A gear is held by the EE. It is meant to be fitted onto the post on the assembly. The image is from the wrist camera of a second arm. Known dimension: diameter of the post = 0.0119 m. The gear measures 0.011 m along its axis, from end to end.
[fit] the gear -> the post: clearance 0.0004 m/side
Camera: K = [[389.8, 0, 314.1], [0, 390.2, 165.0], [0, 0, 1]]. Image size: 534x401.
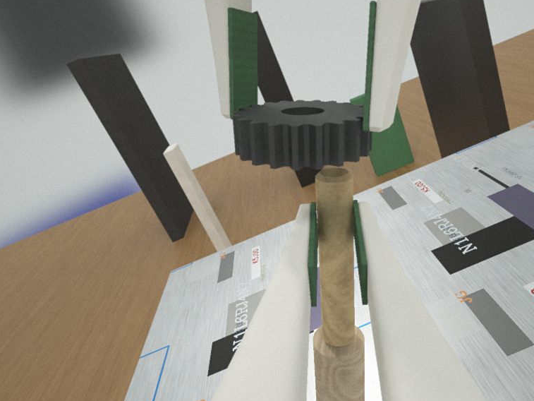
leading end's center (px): (303, 148)
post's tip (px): (333, 172)
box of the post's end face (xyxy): [319, 167, 348, 176]
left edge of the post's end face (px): (319, 172)
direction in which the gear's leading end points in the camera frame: [0.01, 0.95, 0.32]
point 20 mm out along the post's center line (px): (332, 108)
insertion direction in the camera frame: [0.04, 0.95, 0.31]
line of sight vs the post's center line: 71 deg
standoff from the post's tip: 9.2 mm
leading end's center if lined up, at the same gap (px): (333, 143)
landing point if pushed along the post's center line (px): (305, 177)
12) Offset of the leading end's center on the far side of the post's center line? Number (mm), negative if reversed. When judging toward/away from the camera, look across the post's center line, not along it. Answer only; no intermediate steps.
-3.8
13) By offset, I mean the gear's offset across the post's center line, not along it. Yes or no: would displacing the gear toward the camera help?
No
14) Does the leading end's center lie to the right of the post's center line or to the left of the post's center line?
left
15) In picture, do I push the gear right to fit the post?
Yes
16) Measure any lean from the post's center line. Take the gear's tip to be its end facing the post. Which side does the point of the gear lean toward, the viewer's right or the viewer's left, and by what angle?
The viewer's left, 2°
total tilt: 2 deg
